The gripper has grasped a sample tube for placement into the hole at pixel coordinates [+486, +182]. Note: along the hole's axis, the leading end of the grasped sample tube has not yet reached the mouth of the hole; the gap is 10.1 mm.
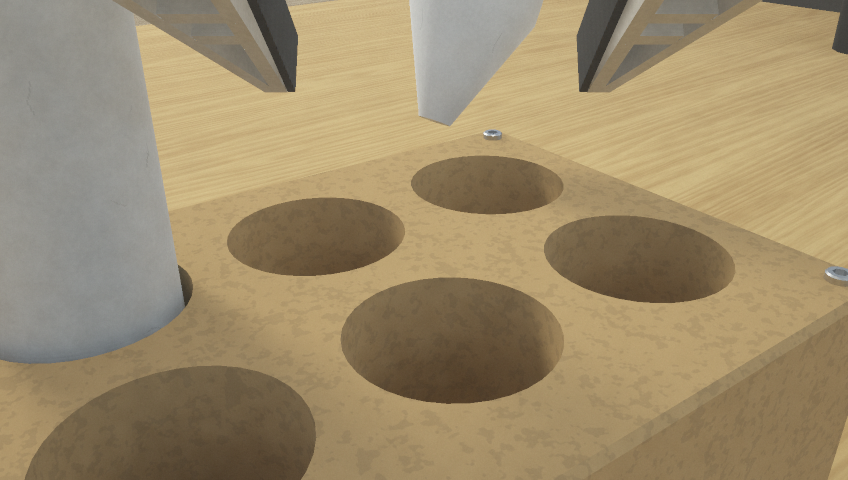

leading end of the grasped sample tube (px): [434, 121]
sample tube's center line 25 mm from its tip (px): [470, 9]
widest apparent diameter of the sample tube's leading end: 33 px
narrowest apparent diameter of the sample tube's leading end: 2 px
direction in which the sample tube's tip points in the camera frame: [-0.31, 0.95, 0.09]
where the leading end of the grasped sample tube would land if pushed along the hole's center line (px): [434, 164]
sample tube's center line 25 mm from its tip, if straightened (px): [434, 2]
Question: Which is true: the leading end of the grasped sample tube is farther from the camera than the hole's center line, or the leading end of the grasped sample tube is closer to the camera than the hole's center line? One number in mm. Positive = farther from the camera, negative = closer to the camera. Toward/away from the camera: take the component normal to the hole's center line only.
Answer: +10.0
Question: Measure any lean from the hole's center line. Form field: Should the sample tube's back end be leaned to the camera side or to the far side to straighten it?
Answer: The back end should be leaned 22° to the camera side.
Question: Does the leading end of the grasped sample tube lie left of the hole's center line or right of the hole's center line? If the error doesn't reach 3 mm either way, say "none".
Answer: left
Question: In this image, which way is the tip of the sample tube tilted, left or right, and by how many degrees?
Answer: Left, 17 degrees
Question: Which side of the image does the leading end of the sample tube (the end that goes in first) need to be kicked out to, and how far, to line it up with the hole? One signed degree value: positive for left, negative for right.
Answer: -17°
